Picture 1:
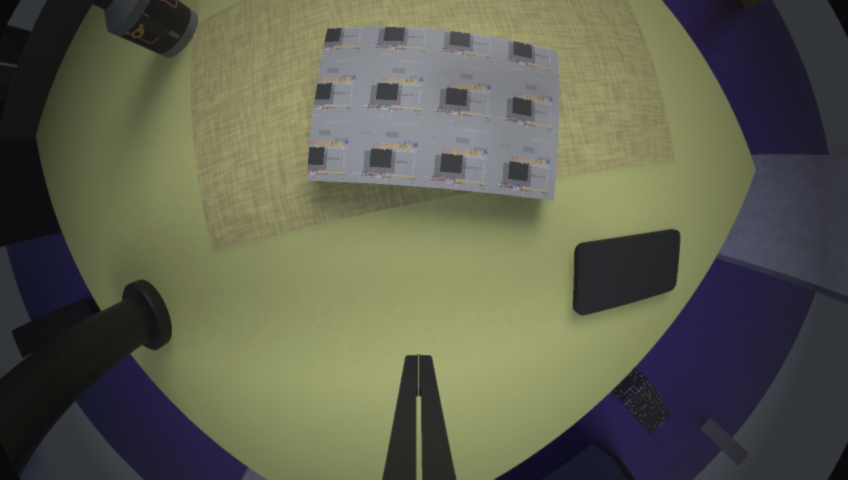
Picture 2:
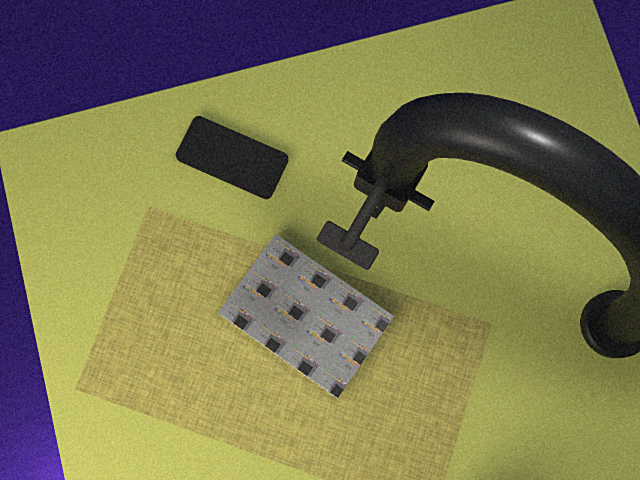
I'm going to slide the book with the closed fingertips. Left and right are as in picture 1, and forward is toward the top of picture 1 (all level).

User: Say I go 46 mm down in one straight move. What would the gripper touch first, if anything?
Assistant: Nothing
